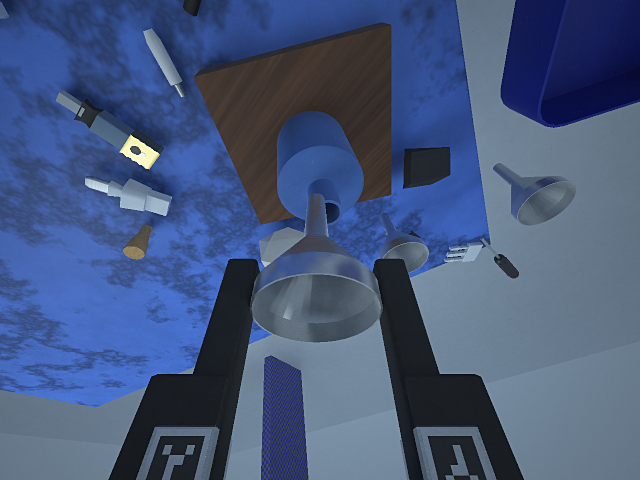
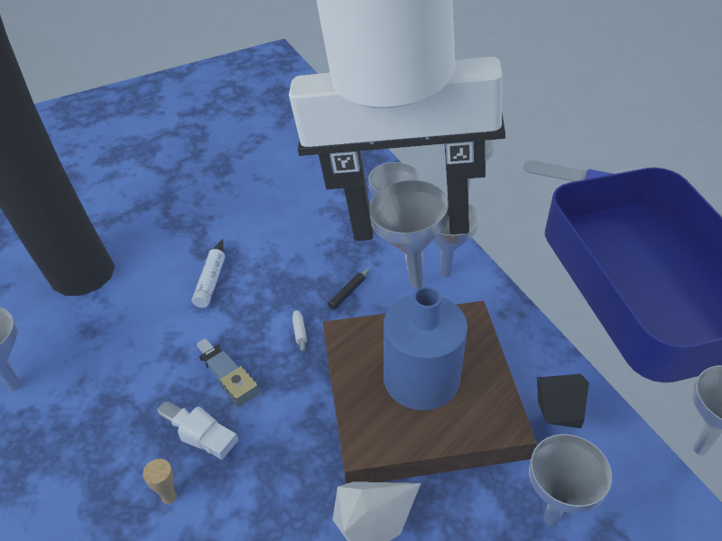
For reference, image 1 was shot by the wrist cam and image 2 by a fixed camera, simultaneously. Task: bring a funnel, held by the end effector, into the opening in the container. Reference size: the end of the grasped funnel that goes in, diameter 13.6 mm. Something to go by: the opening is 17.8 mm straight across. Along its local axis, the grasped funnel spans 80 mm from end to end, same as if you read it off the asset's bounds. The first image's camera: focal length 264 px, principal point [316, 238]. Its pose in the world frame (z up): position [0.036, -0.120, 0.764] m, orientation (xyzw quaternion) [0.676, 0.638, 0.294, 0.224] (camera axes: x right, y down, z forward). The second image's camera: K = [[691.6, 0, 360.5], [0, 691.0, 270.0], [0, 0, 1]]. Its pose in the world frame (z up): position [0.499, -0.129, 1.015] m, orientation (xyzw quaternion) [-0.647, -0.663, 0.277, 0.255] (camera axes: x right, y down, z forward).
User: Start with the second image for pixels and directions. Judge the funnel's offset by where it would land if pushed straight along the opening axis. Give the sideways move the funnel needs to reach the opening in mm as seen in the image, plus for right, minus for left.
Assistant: +8.4 mm
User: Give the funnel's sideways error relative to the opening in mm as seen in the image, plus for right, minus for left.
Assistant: -8.4 mm
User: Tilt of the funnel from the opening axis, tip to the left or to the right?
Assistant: right
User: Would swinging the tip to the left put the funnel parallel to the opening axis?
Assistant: yes
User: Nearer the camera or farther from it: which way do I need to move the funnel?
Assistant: Nearer the camera.
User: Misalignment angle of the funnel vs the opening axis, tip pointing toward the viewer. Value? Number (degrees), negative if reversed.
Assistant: -1.6
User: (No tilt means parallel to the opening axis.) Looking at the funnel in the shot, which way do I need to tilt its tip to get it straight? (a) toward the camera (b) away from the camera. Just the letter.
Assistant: a
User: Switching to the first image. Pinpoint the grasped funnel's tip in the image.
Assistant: [316, 200]
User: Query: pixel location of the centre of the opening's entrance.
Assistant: [327, 213]
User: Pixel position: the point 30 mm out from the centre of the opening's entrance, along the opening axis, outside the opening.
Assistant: [334, 244]
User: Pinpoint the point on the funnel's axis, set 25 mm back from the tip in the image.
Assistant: [316, 226]
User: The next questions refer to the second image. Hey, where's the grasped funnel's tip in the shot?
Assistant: [417, 282]
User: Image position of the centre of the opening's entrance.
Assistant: [427, 297]
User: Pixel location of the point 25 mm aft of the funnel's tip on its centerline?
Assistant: [414, 260]
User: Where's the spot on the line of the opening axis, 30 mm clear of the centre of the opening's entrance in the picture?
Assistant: [429, 269]
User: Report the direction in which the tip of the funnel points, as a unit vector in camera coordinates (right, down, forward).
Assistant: [0.14, 0.68, 0.72]
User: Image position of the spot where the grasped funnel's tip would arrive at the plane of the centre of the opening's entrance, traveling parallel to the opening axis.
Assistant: [417, 284]
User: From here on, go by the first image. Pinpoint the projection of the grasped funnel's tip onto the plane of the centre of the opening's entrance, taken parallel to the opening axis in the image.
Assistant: [315, 198]
